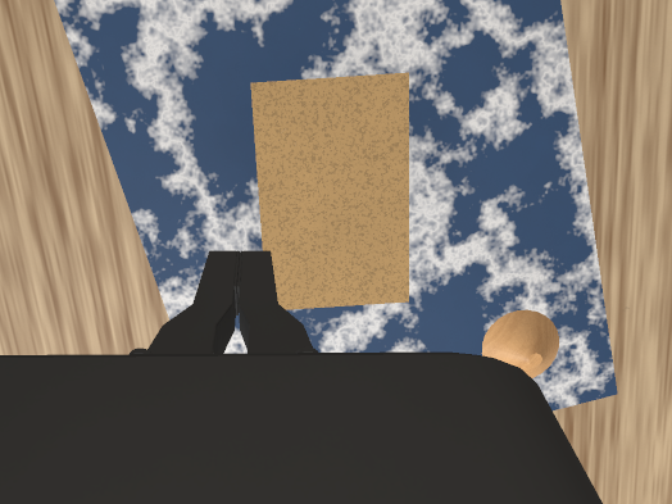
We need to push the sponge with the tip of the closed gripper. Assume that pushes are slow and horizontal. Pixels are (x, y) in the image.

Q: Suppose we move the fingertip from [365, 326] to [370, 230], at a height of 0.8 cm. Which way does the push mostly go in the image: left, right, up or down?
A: up

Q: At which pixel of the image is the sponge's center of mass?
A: [330, 193]

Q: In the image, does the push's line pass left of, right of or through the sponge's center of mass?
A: Right of it

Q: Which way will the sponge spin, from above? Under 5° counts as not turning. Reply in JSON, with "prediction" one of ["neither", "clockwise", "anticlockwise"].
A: {"prediction": "anticlockwise"}
